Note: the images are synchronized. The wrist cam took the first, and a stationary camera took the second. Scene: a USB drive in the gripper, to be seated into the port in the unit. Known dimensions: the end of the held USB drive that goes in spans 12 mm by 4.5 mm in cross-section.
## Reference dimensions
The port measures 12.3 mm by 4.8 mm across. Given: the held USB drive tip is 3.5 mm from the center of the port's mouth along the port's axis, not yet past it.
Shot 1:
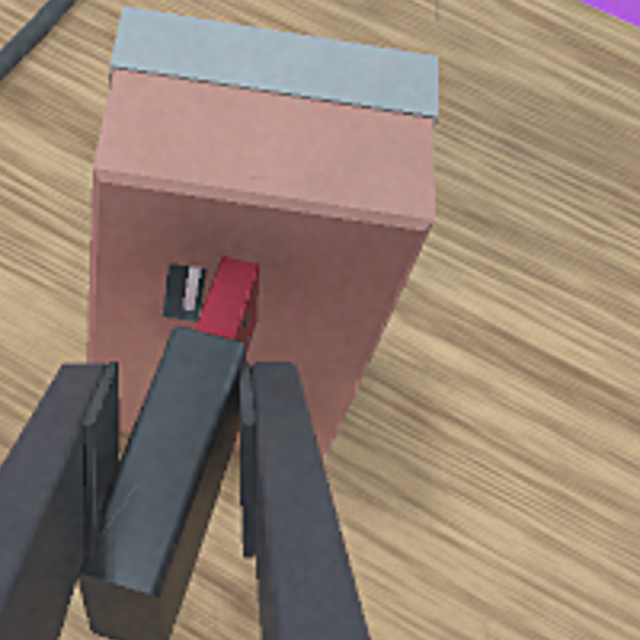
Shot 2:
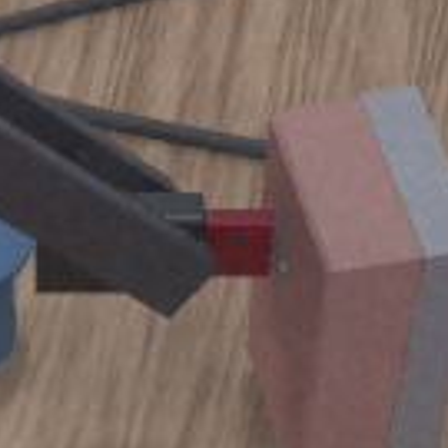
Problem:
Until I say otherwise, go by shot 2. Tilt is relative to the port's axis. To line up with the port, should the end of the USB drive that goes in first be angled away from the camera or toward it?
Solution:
away

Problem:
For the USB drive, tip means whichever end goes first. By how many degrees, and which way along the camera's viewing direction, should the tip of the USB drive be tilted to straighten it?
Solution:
7° away from the camera
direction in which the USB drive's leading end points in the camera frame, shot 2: [1.00, 0.00, -0.02]

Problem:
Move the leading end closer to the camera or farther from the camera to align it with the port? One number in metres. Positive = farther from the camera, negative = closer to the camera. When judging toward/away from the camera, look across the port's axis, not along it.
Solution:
0.010

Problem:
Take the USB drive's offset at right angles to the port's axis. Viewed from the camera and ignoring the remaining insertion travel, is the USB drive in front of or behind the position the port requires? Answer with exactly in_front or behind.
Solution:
in_front
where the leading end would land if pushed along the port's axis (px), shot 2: (290, 240)
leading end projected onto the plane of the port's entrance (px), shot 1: (243, 266)
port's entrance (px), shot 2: (276, 244)
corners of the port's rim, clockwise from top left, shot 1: (168, 263), (207, 268), (197, 322), (161, 316)
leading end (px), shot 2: (270, 243)
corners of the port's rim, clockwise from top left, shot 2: (276, 210), (283, 230), (277, 277), (270, 258)
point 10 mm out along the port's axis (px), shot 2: (222, 253)
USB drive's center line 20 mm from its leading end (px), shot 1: (188, 433)

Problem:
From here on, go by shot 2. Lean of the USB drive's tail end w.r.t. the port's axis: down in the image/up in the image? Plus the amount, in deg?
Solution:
9° up
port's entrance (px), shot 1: (183, 293)
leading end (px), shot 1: (240, 290)

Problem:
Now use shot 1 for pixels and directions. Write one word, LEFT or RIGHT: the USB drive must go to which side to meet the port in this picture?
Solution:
LEFT

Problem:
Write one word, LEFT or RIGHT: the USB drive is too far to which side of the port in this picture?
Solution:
RIGHT
